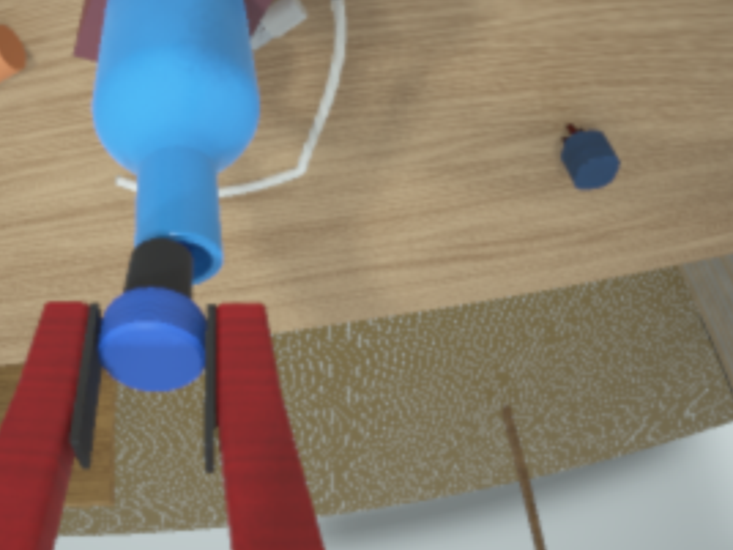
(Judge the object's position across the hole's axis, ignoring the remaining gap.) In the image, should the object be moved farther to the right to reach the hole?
Yes

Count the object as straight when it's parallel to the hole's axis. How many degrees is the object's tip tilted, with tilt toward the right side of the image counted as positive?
4°

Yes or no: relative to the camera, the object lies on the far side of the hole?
No

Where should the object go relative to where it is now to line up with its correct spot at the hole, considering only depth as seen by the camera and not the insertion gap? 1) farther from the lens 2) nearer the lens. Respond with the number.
1

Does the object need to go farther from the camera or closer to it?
Farther from the camera, by 5.2 mm.

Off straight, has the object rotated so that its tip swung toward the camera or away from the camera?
Away from the camera

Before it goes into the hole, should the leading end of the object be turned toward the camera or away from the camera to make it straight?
toward
